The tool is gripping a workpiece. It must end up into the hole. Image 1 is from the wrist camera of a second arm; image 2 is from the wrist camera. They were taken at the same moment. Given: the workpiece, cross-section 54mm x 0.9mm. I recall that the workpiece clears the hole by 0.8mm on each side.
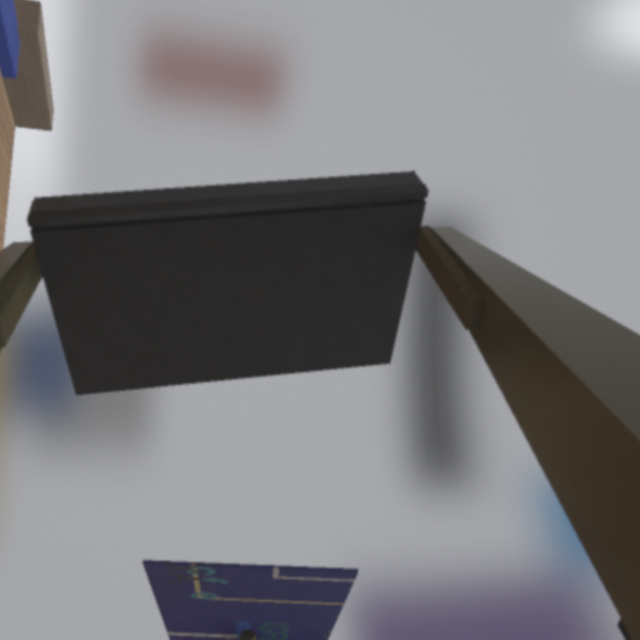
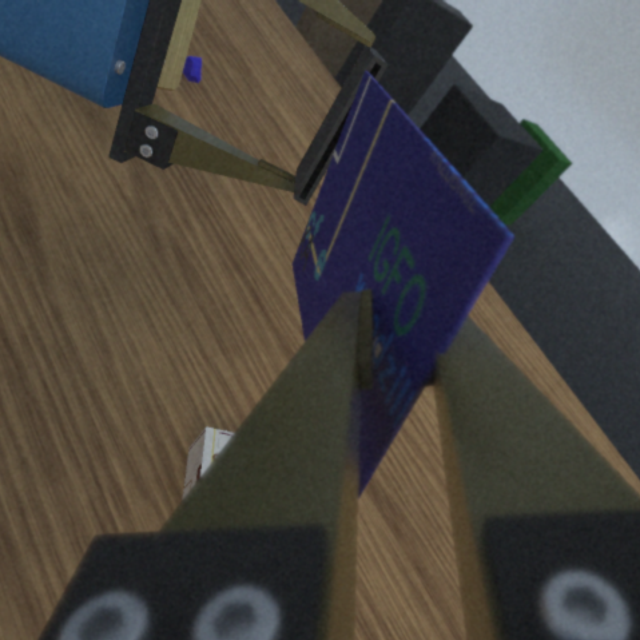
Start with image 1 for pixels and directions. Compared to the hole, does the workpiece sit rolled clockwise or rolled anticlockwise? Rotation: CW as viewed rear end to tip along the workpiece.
anticlockwise
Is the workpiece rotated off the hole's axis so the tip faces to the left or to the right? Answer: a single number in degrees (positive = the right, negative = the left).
0.5
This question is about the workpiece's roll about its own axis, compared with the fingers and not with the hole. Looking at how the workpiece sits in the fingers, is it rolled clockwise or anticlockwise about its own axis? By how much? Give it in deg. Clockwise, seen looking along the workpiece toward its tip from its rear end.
clockwise, 27.2°
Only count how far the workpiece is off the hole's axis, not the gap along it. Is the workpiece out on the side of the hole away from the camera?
No
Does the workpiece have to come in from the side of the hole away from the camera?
No
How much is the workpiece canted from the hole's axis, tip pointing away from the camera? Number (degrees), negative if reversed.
-7.4
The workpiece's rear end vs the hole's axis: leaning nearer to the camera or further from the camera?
further
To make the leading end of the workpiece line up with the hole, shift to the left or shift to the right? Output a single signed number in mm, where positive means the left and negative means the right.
3
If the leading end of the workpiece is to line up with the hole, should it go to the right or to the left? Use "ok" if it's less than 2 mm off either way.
left
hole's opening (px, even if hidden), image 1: (235,367)
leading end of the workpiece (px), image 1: (250,565)
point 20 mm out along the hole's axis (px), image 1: (236,432)
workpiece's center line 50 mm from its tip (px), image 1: (247,619)
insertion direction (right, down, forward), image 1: [-0.01, -0.79, -0.62]
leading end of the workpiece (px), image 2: (326,176)
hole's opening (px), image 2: (337,135)
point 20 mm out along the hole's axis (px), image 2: (339,150)
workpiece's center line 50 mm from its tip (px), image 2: (361,274)
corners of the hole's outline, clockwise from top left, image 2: (375,62), (381,66), (304,200), (298,197)
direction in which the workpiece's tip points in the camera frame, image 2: [-0.22, -0.58, 0.78]
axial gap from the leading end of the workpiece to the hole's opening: 65 mm
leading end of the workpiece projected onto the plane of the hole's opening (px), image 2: (324,120)
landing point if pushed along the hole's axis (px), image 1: (250,394)
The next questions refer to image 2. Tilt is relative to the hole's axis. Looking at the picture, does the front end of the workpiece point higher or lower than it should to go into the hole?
higher
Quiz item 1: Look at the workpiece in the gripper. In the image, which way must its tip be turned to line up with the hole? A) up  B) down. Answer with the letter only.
B
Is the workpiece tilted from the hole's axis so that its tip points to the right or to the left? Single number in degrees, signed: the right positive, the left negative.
-6.5
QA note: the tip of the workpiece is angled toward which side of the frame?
Left
